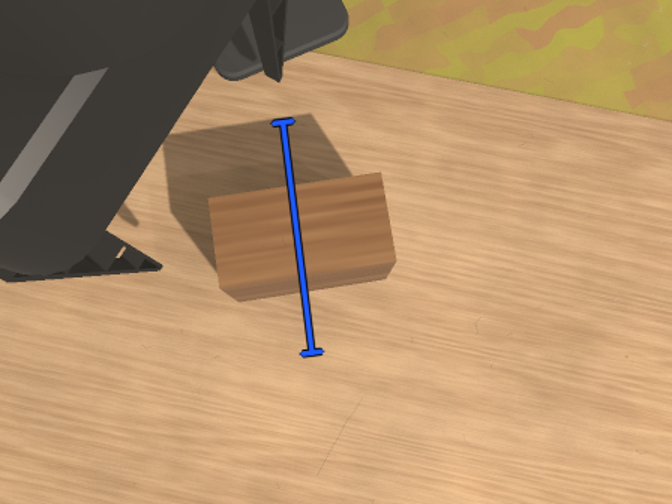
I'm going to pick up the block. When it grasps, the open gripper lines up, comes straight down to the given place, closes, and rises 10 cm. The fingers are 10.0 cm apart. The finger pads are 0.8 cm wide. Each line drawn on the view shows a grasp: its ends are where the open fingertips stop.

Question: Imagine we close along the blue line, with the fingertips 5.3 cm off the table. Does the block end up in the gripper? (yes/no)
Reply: yes
